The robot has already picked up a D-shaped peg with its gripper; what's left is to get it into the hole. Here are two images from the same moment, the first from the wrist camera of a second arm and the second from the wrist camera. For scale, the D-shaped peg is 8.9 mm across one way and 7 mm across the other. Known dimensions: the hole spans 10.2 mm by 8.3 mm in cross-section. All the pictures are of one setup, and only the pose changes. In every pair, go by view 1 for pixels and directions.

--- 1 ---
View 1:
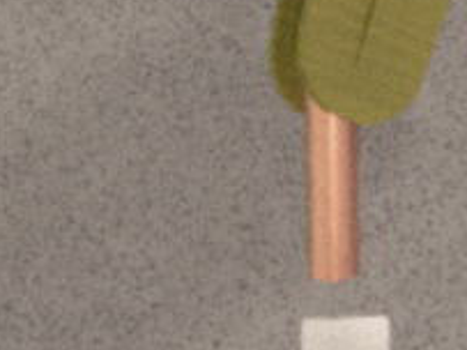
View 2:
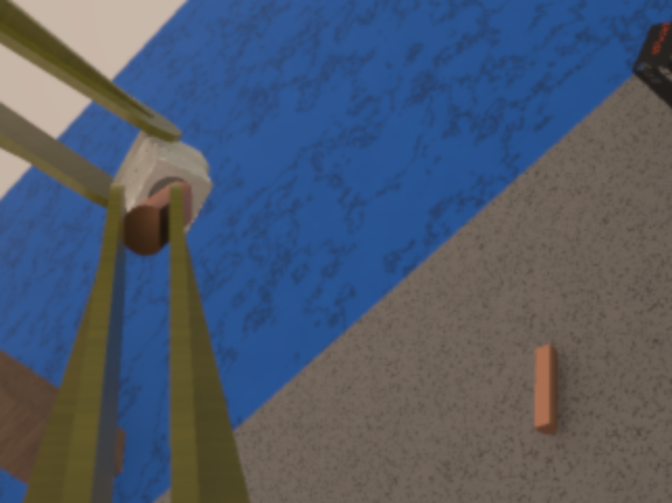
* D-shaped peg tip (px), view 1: (334, 271)
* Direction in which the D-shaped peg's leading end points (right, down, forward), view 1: [0.00, 0.97, 0.24]

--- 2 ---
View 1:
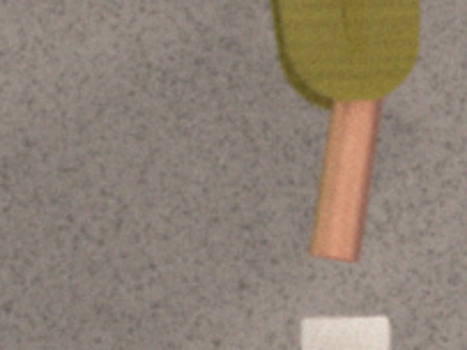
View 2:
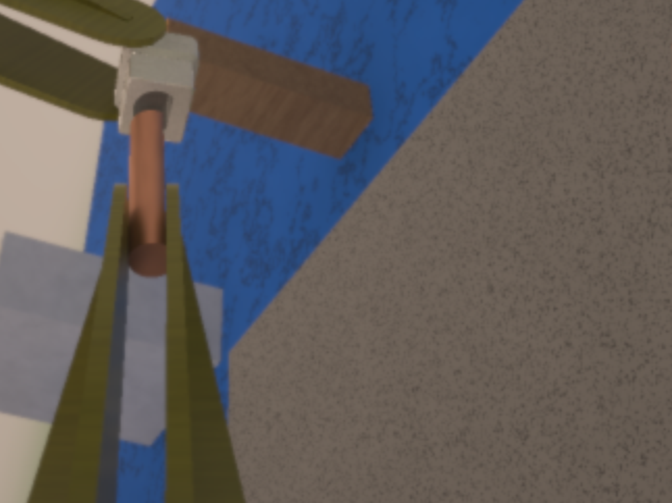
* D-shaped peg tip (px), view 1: (333, 258)
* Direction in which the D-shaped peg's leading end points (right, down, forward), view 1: [-0.14, 0.98, -0.17]

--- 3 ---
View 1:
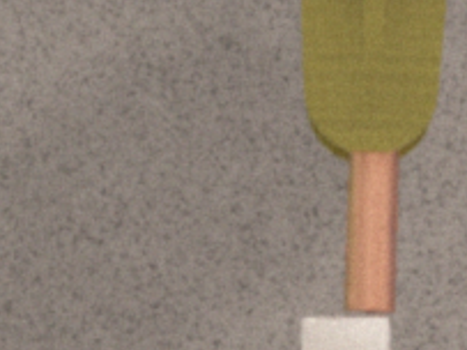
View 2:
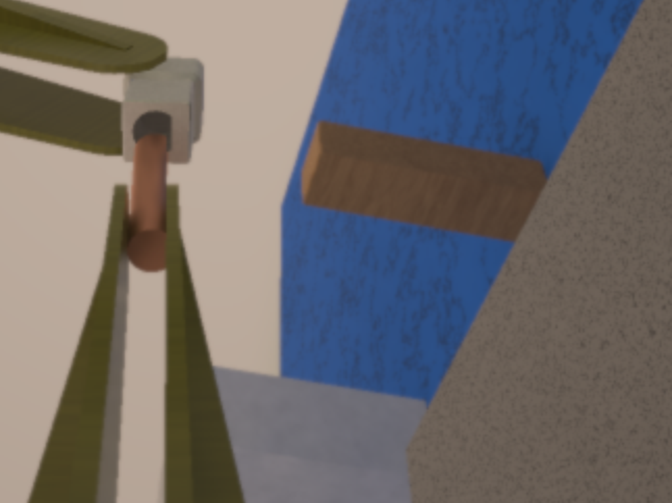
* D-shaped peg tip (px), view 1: (369, 311)
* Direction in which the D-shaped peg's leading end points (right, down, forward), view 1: [-0.02, 0.98, -0.20]

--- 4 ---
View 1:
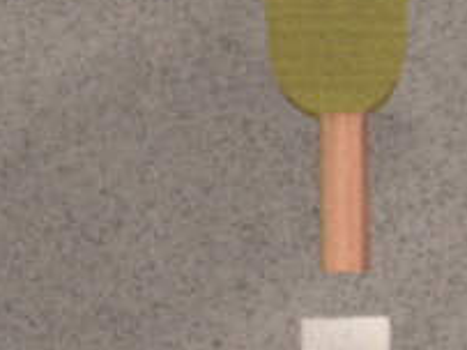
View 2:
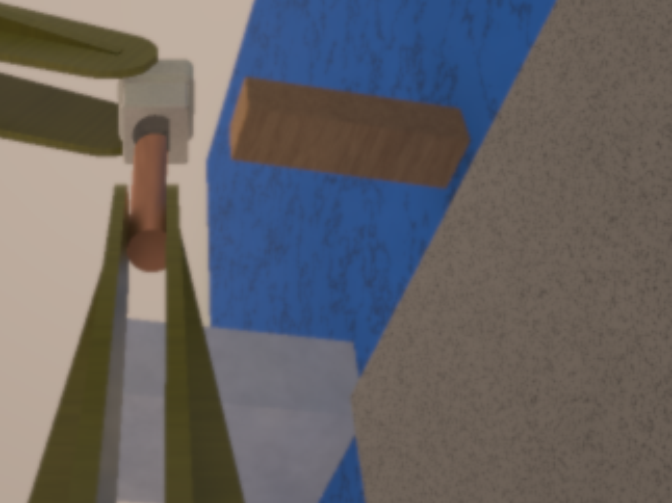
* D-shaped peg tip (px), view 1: (344, 272)
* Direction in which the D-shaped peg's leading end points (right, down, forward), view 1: [0.02, 0.99, -0.11]
